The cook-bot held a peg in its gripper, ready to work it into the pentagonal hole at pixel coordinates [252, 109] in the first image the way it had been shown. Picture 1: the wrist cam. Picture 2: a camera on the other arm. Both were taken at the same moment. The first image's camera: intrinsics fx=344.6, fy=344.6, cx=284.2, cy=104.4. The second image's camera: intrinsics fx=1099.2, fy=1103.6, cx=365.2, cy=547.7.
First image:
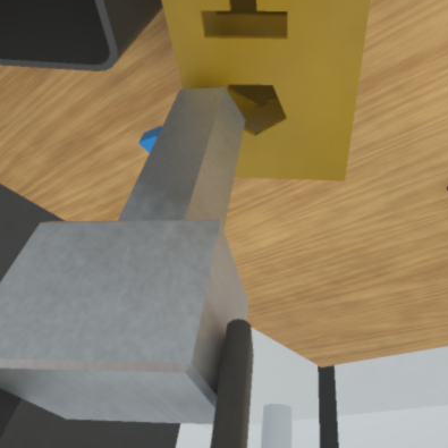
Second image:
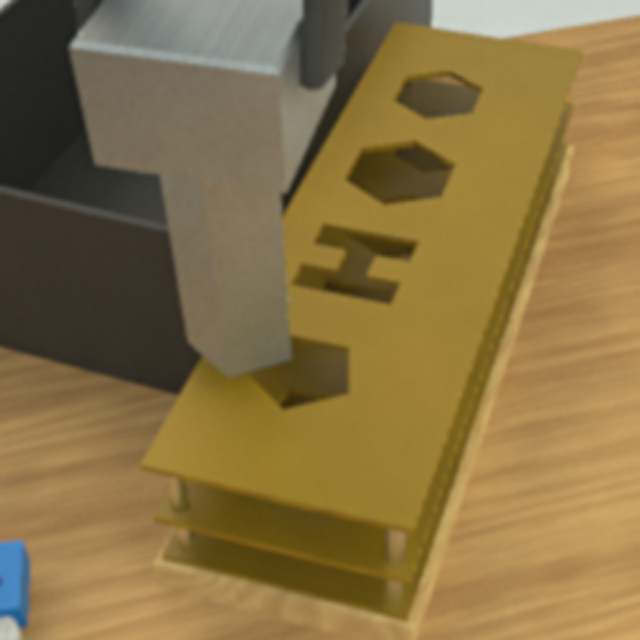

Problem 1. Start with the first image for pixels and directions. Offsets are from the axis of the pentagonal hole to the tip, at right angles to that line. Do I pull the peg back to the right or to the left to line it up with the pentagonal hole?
right
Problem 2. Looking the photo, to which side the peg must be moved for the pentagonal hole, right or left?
Right
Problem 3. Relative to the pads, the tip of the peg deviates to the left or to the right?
Right
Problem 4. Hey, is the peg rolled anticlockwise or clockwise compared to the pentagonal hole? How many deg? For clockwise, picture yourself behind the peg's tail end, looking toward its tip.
Anticlockwise, 4°
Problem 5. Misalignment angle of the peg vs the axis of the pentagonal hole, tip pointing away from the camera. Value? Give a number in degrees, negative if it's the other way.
-1
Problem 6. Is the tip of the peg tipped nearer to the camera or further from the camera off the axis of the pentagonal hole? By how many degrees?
Nearer, 1°
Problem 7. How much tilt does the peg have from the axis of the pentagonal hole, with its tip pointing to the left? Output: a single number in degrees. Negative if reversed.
1
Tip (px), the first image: (209, 112)
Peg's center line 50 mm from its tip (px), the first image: (171, 225)
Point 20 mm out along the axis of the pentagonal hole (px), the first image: (245, 143)
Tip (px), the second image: (244, 338)
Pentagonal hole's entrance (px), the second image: (302, 370)
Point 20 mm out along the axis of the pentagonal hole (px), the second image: (299, 310)
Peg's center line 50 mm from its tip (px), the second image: (225, 171)
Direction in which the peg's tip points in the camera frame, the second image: [0.00, 0.60, 0.80]
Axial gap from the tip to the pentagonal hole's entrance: 5 mm
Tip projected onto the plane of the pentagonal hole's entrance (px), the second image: (246, 353)
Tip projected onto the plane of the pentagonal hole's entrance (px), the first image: (211, 104)
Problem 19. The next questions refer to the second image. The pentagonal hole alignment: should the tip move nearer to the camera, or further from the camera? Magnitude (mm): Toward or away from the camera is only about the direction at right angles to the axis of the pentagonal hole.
Nearer, 8 mm
